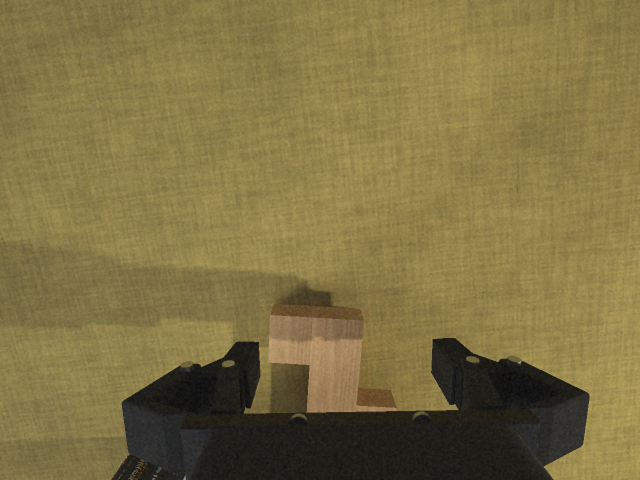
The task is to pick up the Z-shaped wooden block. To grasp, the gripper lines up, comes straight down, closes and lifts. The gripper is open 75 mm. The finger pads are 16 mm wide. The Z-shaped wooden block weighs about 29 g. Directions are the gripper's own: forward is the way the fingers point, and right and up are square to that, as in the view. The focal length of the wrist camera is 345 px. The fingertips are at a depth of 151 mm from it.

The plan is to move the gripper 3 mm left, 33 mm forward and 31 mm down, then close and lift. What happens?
It's held firmly, and lifts cleanly.

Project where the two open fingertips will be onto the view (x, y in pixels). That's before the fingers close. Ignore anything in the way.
(267, 379) and (404, 376)
